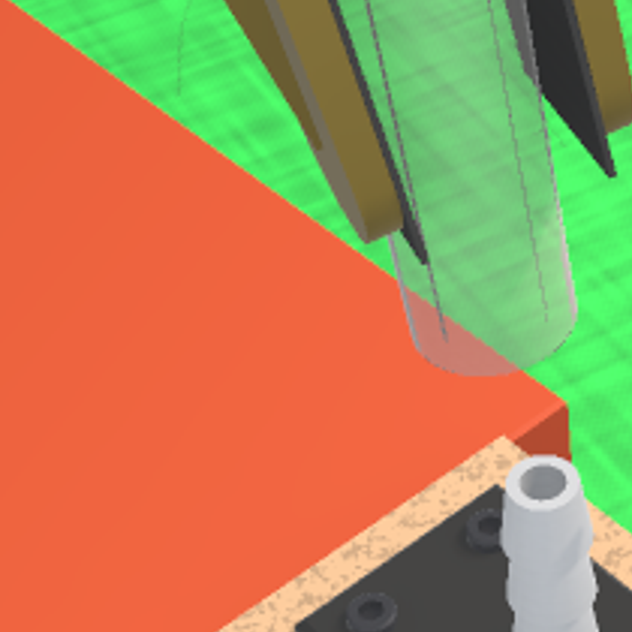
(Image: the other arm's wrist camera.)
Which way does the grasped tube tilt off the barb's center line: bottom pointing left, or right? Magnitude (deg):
5° right
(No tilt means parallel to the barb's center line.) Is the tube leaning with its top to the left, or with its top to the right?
Top to the left
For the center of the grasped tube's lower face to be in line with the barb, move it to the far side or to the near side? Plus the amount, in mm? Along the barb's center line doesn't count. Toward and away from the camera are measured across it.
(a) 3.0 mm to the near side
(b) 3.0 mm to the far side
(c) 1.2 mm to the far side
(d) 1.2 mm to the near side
a
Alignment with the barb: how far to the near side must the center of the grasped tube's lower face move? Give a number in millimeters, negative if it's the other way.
3.0
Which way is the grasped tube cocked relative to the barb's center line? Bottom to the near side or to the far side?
Near side
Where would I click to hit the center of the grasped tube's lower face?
(494, 320)
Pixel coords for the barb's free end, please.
(542, 482)
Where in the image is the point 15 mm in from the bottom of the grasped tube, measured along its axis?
(463, 170)
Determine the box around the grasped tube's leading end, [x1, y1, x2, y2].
[411, 265, 577, 379]
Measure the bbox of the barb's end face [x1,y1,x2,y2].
[505, 455, 579, 510]
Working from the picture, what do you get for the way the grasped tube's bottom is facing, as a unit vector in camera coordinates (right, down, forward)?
[0.09, 0.71, 0.70]
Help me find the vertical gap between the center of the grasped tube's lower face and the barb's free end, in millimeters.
16.1
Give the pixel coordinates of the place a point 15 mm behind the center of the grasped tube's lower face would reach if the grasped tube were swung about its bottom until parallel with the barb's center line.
(479, 172)
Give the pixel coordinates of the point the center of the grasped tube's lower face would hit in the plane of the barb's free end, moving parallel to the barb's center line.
(508, 459)
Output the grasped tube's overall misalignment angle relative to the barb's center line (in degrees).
5
